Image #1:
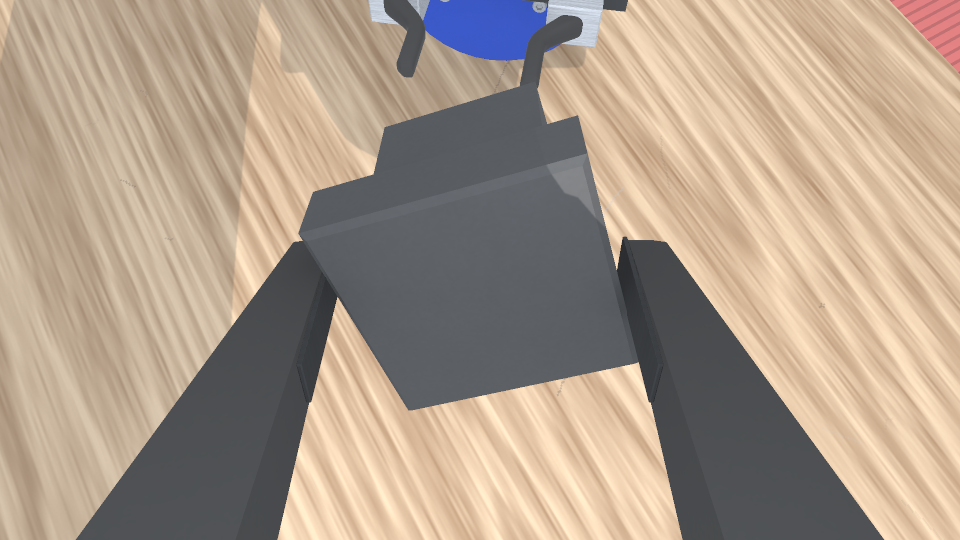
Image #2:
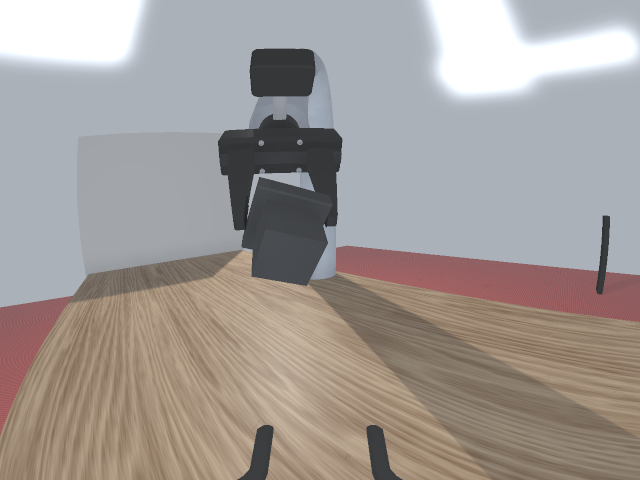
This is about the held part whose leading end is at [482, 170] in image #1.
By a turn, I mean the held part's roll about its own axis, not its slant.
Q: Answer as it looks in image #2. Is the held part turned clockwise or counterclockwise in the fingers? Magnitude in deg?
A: Clockwise, 18°
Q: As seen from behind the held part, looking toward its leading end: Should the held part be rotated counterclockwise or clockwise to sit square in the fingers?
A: Clockwise
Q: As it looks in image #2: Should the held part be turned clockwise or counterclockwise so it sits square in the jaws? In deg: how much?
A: Counterclockwise, 18°
